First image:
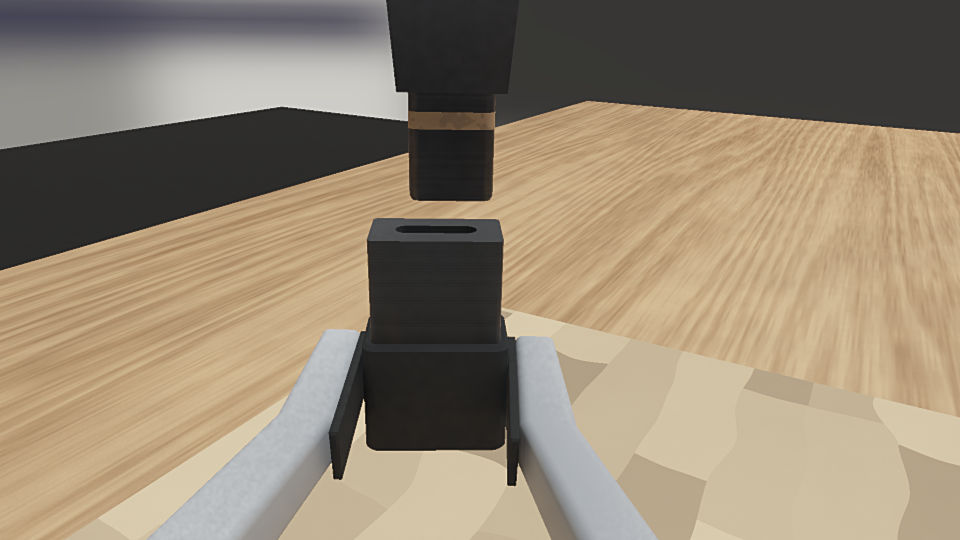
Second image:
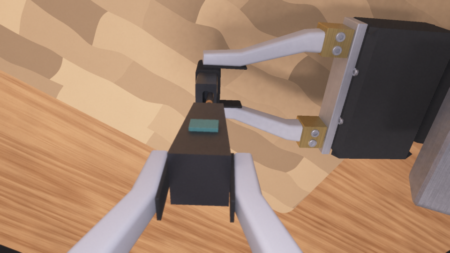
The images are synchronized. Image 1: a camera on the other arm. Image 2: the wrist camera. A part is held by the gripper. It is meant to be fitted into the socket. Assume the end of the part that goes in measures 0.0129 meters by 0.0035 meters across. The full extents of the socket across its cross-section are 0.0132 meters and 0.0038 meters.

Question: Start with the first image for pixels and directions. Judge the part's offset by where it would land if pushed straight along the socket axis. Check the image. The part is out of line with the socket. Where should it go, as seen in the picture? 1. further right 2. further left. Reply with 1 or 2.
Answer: 2
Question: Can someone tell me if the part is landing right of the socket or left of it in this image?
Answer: It's landing right of it.
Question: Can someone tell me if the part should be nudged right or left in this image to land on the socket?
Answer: It should be nudged left.
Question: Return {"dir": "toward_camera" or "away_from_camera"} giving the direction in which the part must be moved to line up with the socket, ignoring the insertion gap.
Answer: {"dir": "away_from_camera"}
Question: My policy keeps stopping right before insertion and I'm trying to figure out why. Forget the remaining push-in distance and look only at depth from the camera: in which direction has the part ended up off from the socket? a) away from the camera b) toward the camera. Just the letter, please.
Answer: b
